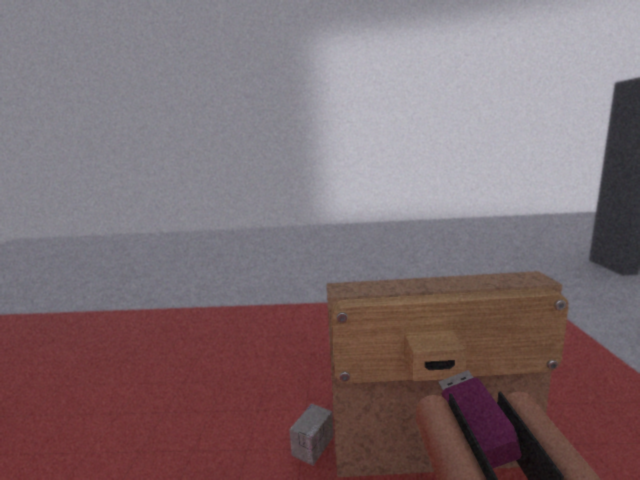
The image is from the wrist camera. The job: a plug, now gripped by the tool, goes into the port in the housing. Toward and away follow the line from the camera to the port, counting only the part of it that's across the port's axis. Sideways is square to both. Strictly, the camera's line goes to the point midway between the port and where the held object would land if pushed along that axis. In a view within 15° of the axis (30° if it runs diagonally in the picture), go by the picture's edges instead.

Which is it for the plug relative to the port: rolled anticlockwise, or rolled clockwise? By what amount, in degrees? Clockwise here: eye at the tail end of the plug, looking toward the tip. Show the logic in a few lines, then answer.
Across its tip, its midline runs from (440, 385) to (469, 373)
Matched to the port, that would run from (439, 380) to (470, 378)
So it's rolled about 21° anticlockwise
Answer: anticlockwise, 21°
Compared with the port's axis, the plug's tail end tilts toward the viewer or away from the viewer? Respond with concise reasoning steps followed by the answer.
If it were straight, the plug would be seen about 41° from end-on
It's seen about 39° from end-on
Its tail end leans 41 - 39 = 2° toward the viewer, so its tip points away from the viewer
Answer: toward
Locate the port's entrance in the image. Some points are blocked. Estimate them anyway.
(439, 365)
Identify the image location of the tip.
(454, 379)
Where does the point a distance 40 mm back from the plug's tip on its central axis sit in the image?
(498, 450)
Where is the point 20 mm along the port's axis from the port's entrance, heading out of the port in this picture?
(455, 393)
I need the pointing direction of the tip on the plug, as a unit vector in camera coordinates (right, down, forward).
[0.00, -0.22, 0.97]
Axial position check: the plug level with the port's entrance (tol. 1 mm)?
no
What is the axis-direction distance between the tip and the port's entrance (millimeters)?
11.5 mm
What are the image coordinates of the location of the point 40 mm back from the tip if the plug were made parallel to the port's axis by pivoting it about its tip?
(499, 454)
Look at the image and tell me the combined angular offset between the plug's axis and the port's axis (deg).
2°
